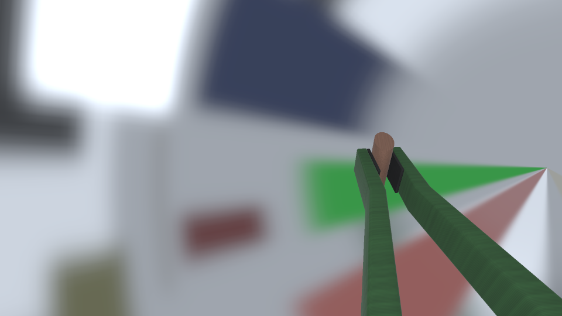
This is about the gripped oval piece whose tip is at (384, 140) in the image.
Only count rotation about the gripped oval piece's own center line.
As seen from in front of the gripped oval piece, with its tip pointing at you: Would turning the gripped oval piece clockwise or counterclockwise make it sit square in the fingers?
counterclockwise
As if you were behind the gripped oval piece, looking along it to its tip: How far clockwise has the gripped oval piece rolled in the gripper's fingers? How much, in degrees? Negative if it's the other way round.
-12.5
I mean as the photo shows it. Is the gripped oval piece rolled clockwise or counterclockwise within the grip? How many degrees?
clockwise, 12.5°
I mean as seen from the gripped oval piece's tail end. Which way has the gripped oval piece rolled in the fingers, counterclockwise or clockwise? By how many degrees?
counterclockwise, 12.5°
